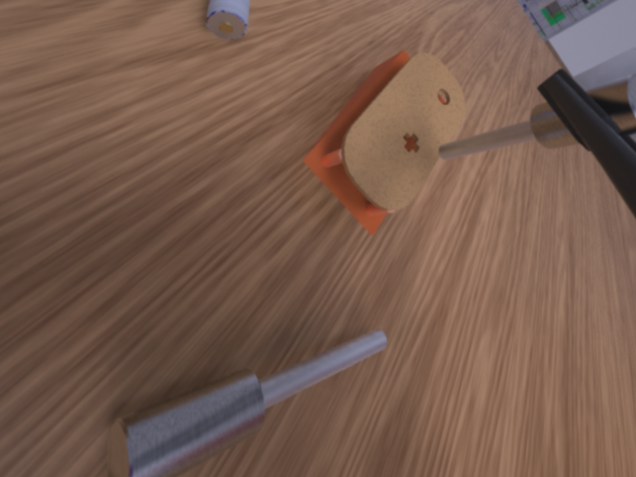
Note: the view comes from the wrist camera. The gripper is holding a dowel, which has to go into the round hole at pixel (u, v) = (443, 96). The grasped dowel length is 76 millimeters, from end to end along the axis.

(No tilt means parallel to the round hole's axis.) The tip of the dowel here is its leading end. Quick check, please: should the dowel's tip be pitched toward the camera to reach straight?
Yes

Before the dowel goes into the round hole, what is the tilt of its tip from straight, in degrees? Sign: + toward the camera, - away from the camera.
-8.7°

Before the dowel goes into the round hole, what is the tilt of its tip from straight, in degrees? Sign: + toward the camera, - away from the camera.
-8.7°

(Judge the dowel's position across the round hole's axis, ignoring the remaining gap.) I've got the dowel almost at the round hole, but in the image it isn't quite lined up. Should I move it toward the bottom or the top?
top

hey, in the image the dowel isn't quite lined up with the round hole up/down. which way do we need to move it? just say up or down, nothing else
up

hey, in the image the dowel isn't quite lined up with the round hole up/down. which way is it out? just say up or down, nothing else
down

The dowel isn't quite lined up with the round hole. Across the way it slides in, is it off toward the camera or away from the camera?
toward
